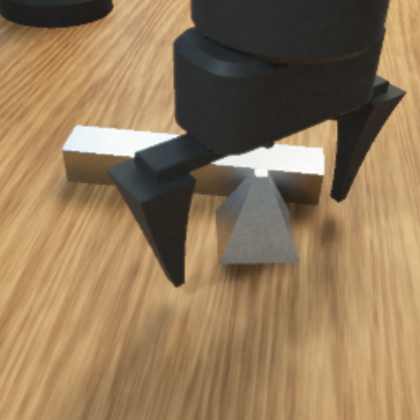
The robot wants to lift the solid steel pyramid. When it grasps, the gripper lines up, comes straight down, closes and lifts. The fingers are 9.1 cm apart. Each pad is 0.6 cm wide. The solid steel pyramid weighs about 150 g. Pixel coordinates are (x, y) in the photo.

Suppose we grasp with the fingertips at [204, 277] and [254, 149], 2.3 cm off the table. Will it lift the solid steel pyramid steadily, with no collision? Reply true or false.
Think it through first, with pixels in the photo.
Way in: clear.
The fingers overlap it by 0.6 cm from their tips.
They meet a corner or a slope.
That's too steep for friction to hold.
Answer: false
